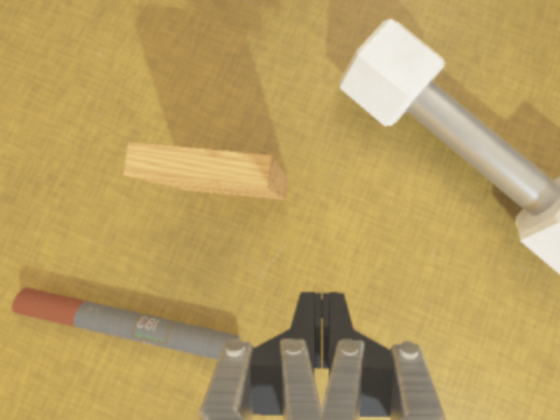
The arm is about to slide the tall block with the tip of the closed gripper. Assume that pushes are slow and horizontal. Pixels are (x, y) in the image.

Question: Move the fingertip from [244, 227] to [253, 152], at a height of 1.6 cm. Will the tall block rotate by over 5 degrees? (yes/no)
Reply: yes
